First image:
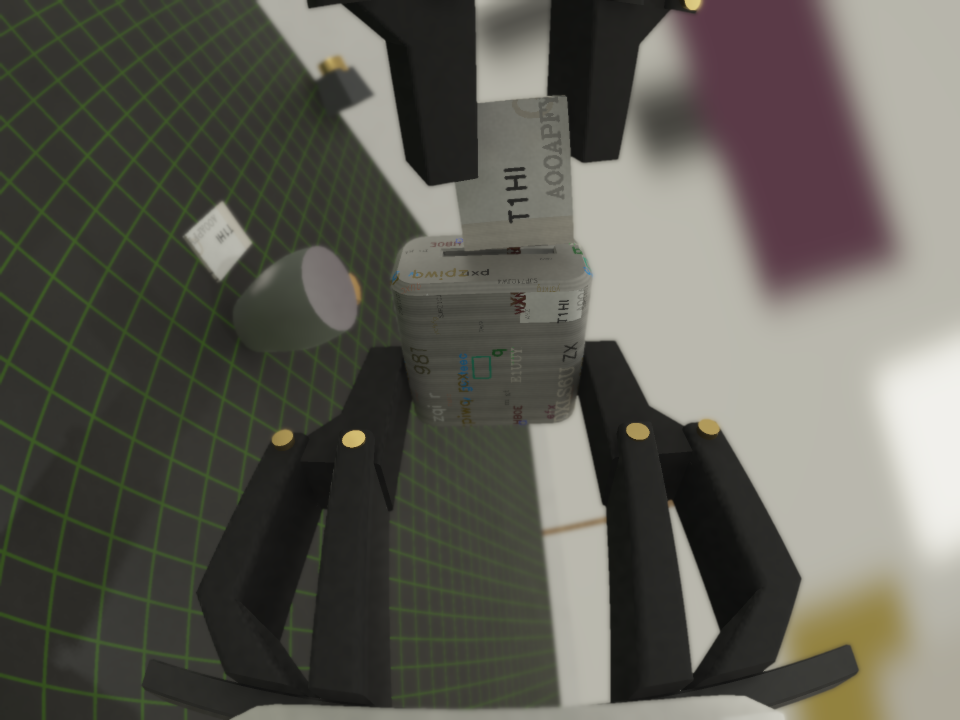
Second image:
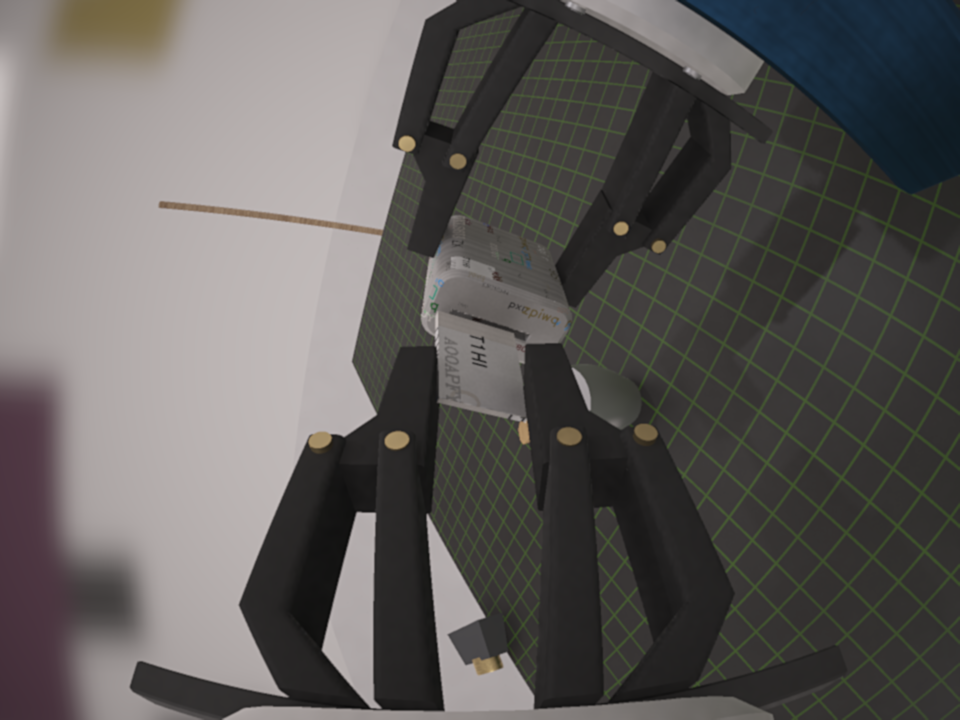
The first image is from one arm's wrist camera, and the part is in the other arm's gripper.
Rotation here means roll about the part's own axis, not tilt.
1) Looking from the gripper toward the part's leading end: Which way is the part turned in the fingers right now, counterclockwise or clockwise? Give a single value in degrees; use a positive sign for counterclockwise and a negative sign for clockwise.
-26
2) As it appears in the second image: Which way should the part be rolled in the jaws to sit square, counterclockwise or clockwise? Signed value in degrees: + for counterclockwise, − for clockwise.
26
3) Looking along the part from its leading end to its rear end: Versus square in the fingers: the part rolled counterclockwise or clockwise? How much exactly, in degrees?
26° counterclockwise
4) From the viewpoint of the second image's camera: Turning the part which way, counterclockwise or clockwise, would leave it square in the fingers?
counterclockwise
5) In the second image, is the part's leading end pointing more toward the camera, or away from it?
away
